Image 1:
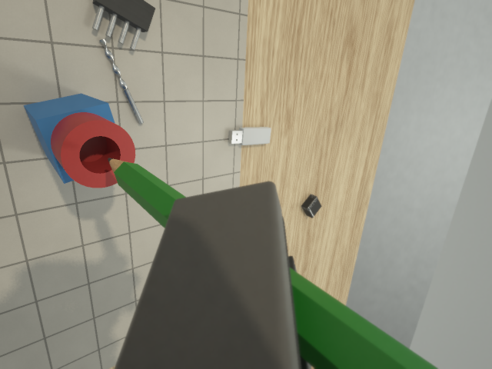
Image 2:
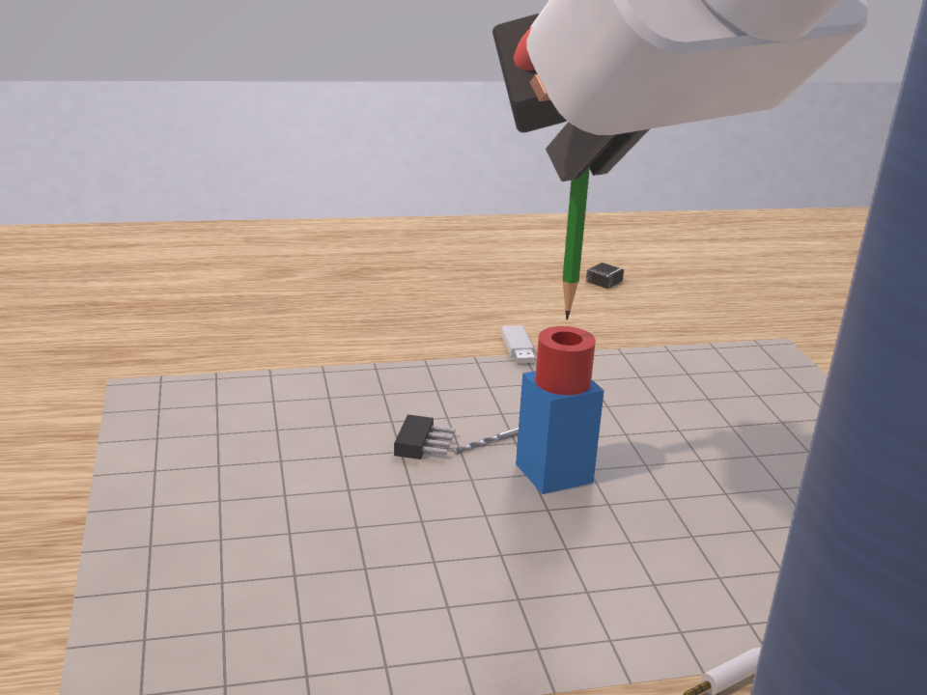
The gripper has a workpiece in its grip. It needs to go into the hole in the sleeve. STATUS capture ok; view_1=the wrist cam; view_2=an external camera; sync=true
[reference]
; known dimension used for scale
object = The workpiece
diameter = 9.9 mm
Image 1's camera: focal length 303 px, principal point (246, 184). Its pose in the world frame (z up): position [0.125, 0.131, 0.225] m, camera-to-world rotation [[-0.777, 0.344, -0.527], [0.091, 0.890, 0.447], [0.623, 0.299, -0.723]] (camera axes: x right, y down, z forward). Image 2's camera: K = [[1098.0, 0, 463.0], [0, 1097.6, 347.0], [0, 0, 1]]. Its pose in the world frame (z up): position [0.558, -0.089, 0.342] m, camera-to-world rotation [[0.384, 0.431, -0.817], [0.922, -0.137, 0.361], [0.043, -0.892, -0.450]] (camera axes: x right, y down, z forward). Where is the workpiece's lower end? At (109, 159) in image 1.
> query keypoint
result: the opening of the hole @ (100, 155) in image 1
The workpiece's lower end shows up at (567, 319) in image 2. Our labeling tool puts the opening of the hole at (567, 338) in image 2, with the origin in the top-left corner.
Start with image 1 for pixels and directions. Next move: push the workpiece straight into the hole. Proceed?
Yes. It's lined up and straight, so slide it straight in.

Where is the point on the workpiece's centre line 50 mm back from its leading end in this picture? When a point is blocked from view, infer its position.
(159, 199)

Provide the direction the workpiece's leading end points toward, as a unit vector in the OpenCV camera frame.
[-0.62, -0.30, 0.72]

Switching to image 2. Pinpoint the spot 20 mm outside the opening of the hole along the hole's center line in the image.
(570, 304)

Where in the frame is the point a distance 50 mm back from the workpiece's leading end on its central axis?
(575, 230)

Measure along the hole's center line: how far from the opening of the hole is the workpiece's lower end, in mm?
11 mm

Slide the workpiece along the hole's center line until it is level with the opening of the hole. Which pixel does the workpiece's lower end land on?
(565, 338)

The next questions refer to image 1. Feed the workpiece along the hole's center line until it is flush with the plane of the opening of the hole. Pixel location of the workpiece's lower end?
(101, 153)
